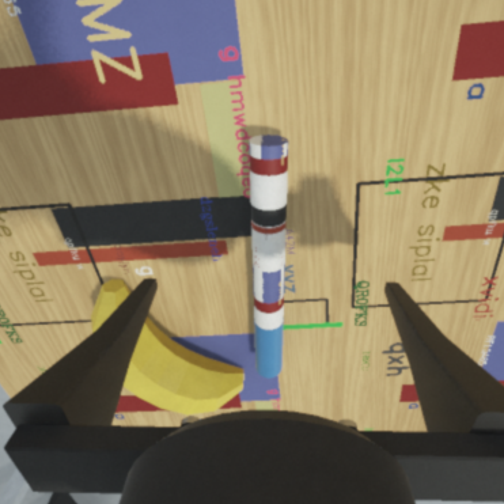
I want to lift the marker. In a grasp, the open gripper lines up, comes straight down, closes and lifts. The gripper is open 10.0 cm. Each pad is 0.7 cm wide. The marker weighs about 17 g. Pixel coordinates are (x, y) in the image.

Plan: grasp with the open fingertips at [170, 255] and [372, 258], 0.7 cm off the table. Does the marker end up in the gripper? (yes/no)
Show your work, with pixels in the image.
Way in: clear.
The fingers overlap it by 0.9 cm from their tips.
Width at the pads: 1.5 cm
Once gripped, the pads press on it head-on.
Weight: about 17 g
Center of mass: [268, 275], 1.1 cm horizontally from the middle of where it's gripped
The pads can hold that.
Answer: yes
